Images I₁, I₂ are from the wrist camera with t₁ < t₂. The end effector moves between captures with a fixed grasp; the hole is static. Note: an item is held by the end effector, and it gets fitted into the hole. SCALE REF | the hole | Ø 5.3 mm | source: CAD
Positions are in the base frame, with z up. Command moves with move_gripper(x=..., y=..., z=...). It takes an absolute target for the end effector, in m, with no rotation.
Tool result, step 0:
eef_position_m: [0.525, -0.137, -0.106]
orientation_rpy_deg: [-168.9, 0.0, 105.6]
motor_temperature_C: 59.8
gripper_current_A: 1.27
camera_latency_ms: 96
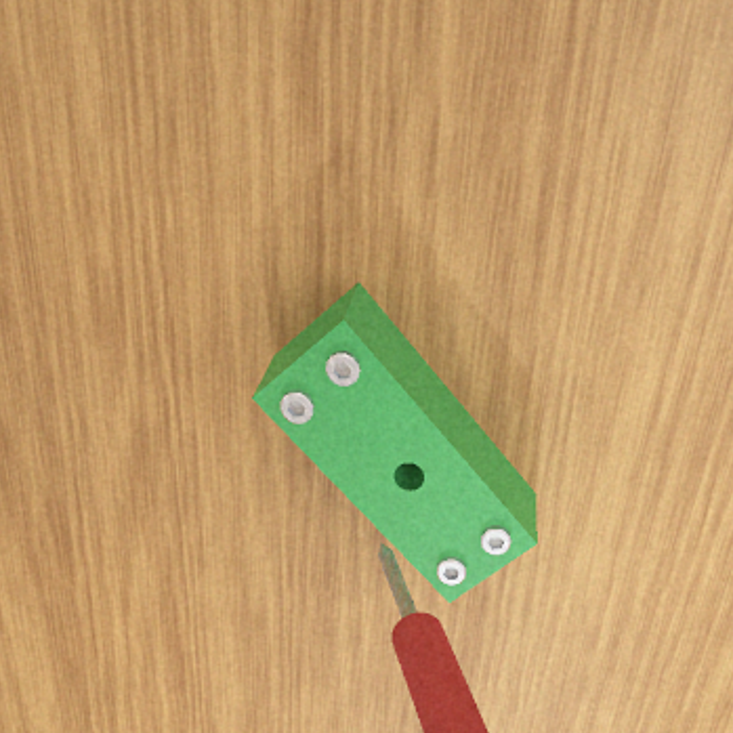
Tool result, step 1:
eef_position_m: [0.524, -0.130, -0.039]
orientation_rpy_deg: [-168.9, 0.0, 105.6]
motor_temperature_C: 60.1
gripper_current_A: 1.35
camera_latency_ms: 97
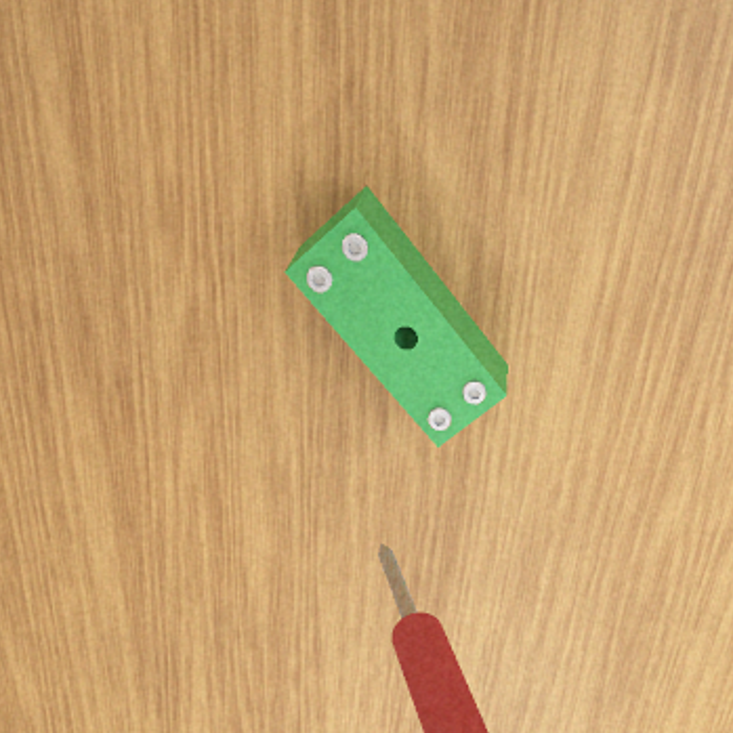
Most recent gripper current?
1.35 A
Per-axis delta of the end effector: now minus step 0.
[-0.001, 0.007, 0.067]
